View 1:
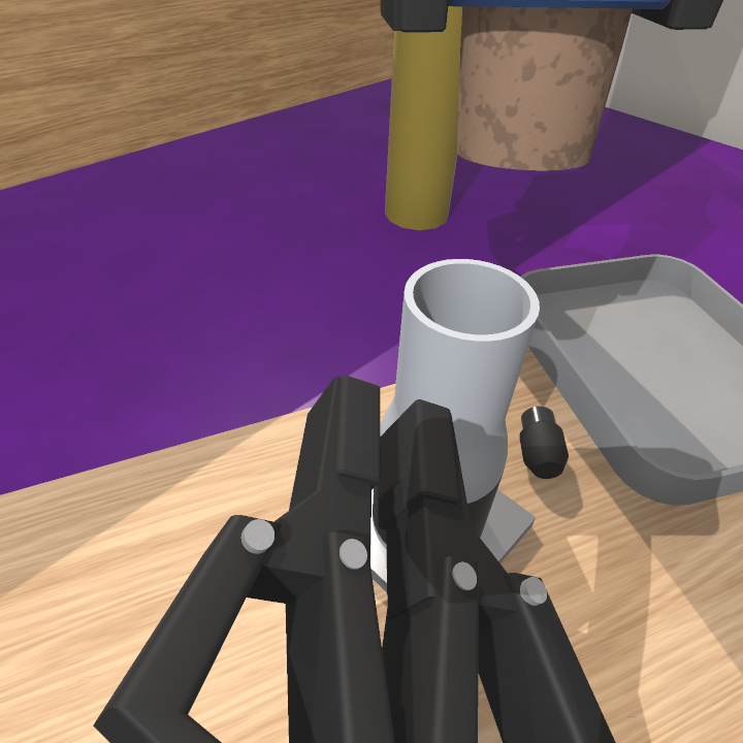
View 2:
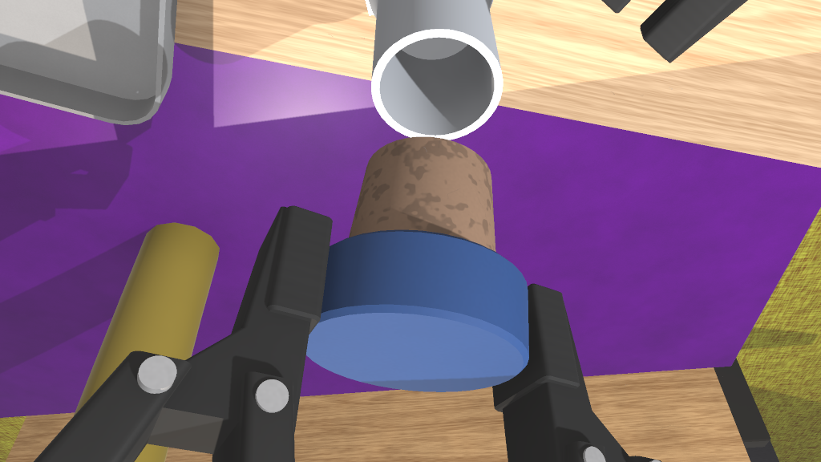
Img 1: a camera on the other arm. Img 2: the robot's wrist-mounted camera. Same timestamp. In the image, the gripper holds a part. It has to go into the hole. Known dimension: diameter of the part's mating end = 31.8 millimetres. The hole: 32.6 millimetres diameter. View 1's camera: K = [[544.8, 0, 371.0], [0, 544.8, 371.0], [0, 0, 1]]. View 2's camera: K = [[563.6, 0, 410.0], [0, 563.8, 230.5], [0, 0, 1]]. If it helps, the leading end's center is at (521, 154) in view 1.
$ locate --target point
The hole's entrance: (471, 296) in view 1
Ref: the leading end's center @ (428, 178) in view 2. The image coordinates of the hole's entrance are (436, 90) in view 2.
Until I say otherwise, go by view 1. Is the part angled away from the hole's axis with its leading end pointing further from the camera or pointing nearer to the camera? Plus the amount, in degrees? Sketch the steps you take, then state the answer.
If it were straight, the part would be seen about 68° from end-on
It's seen about 78° from end-on
Its tail end leans 78 - 68 = 10° further from the camera, so its leading end points nearer to the camera
=> nearer, 10 degrees

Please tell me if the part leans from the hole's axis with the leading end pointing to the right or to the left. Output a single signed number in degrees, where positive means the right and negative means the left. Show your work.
Leading end at (521, 154)
20 mm back along its center line: (538, 51)
If it were straight, that would be at (544, 55)
The difference has a component of 6.9 px to the left
At about 5.05 px/mm, that's 6.9 / 5.05 = 1.4 mm
Its tail end leans asin(1.4 / 20) = 4° that way, so its leading end points to the right
=> 4

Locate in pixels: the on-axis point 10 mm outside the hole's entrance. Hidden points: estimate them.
(477, 266)

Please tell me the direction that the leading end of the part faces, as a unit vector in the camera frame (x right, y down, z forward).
[-0.01, 0.83, 0.56]

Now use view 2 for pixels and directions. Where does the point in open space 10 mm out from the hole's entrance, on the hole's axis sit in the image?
(438, 111)

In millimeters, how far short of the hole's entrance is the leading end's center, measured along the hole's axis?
40.5 mm

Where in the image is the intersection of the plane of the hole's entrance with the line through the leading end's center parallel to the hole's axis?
(425, 79)

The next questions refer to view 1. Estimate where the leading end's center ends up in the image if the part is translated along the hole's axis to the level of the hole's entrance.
(488, 298)
